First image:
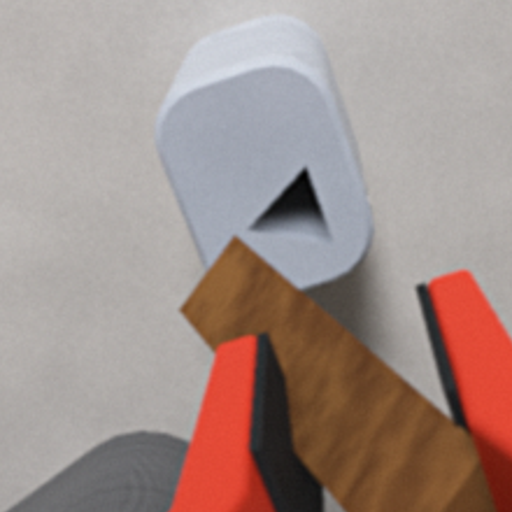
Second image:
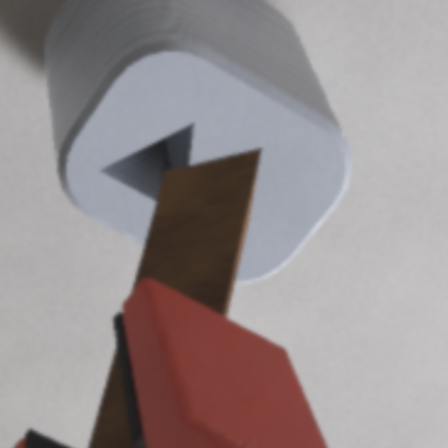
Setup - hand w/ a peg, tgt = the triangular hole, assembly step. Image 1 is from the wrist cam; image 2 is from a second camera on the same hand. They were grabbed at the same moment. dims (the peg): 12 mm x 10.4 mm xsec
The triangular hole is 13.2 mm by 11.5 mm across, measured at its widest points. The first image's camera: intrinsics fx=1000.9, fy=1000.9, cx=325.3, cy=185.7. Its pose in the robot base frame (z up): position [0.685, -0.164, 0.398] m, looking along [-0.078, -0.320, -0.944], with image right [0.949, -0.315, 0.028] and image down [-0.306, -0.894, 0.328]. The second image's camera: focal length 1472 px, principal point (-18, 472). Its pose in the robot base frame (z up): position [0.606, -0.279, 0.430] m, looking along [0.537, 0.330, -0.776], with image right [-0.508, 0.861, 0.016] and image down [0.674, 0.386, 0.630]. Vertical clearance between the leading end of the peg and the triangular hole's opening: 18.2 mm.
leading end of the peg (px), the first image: (226, 285)
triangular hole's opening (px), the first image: (296, 214)
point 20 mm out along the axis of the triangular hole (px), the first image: (296, 269)
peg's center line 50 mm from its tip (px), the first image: (424, 483)
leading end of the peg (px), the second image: (224, 181)
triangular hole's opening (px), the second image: (159, 170)
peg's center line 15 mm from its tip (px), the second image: (200, 278)
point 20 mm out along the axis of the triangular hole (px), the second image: (177, 251)
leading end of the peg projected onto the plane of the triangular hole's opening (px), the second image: (203, 110)
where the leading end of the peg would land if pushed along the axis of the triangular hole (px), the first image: (234, 232)
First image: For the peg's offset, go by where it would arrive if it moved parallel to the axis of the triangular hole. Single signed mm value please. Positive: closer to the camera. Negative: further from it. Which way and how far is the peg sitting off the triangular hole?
-3.7
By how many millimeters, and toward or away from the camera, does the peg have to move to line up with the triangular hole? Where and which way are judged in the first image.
3.7 mm toward the camera.
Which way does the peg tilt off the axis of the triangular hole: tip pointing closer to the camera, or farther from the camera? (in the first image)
farther
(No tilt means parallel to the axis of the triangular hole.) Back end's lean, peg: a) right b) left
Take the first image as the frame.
a
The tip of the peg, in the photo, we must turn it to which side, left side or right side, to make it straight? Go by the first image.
right
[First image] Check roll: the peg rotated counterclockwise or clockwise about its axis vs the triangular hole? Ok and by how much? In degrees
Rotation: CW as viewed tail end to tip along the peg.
0°
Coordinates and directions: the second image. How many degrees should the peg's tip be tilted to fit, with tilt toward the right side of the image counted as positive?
-21°
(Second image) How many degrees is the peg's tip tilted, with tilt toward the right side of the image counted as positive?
21°
